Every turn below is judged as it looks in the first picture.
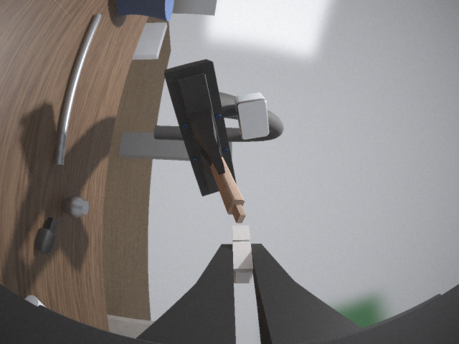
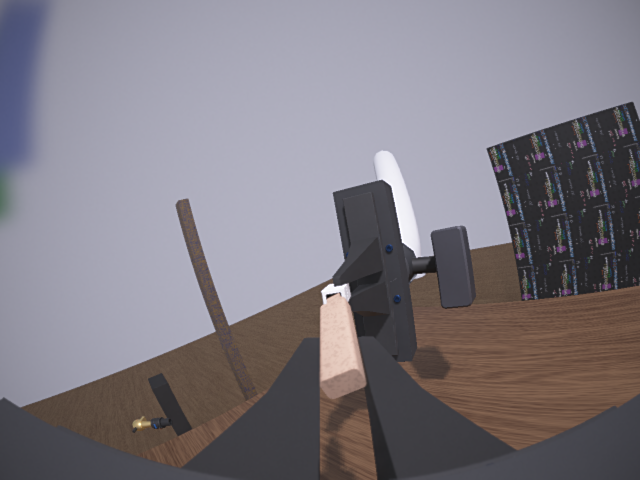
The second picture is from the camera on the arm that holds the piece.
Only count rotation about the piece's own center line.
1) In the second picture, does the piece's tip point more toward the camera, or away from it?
Away
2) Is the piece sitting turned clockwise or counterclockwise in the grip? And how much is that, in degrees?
28° clockwise
